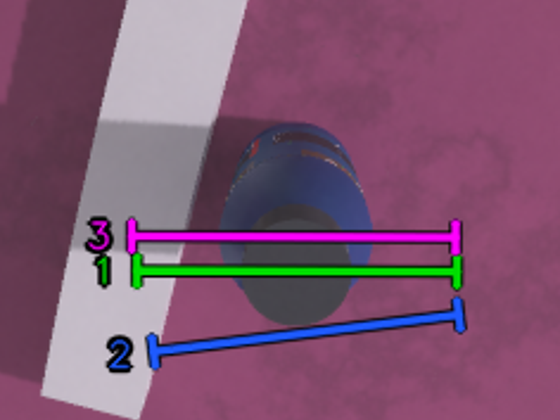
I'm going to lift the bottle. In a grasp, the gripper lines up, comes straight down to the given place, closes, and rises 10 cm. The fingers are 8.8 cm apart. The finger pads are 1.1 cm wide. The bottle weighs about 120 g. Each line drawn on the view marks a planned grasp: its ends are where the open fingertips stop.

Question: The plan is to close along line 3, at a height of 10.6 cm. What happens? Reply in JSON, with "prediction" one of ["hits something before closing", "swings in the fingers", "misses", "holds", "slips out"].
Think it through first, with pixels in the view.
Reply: Open fingertips: (131, 236) and (455, 237)
Way in: clear.
The fingers overlap it by 2.1 cm from their tips.
Width at the pads: 2.7 cm
Once gripped, the pads press on it about 5° from head-on.
Weight: about 120 g
Center of mass: (295, 212), 0.5 cm horizontally from the middle of where it's gripped
The pads can hold that.
Answer: {"prediction": "holds"}
